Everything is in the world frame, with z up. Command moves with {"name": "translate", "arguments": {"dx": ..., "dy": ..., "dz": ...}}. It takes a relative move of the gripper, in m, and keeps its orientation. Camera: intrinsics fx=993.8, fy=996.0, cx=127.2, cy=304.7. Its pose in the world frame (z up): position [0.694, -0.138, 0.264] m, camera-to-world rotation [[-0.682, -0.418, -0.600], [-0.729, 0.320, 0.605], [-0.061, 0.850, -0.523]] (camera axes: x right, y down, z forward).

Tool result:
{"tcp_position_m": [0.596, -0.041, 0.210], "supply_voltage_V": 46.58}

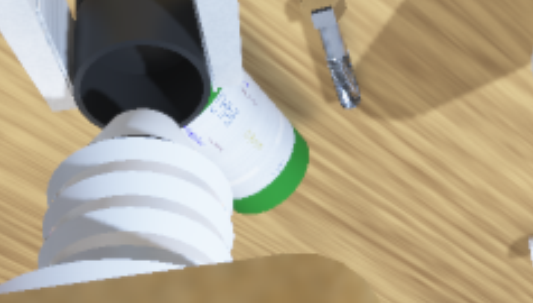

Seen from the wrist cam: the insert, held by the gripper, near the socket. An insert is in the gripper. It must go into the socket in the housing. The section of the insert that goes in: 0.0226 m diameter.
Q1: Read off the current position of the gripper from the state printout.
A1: [0.596, -0.041, 0.210]
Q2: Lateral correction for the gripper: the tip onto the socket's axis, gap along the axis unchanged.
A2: {"name": "translate", "arguments": {"dx": 0.002, "dy": -0.001, "dz": 0.000}}
